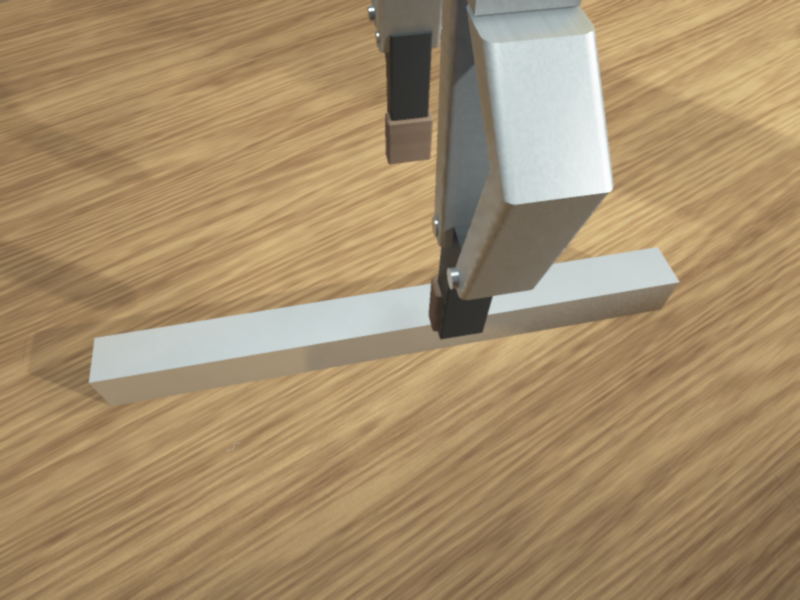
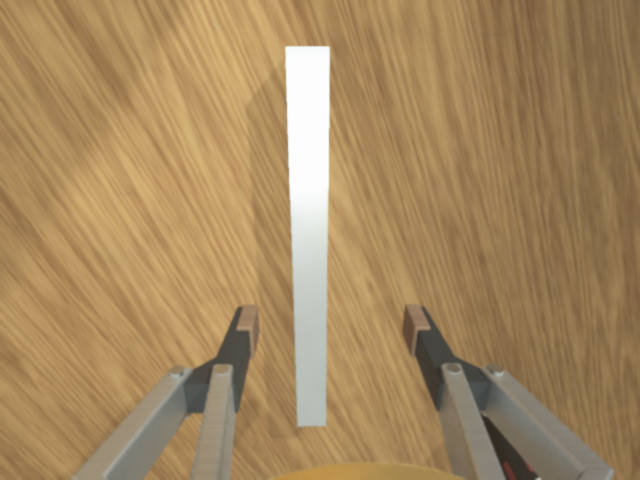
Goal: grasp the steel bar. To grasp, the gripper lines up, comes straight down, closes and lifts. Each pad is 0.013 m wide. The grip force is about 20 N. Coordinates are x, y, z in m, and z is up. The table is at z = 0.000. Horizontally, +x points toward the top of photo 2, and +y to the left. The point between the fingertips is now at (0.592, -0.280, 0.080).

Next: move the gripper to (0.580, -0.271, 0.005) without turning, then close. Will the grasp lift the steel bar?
Yes.

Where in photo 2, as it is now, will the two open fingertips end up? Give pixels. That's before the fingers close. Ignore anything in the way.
(260, 267) and (362, 267)

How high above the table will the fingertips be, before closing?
0.005 m

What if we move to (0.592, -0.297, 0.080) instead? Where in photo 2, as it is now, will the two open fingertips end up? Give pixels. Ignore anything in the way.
(296, 318) and (440, 318)

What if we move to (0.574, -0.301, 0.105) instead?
(306, 389) and (464, 388)

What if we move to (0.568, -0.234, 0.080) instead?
(164, 362) and (303, 361)
